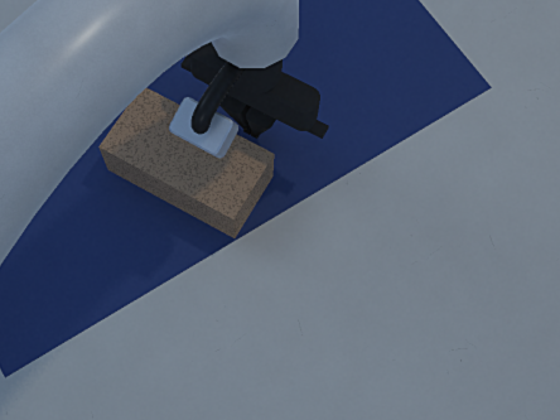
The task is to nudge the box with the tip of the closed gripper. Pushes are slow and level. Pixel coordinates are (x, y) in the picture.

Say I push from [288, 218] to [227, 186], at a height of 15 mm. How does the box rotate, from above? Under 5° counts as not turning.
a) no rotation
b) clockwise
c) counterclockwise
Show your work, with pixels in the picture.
In the picture, it goes mostly left.
The center of mass is at [188, 162]. Projected to the push's height, it's at [189, 166].
The push's line passes through the center of mass.
Pushing left, through the center of mass, slides it with almost no turn.
Answer: a
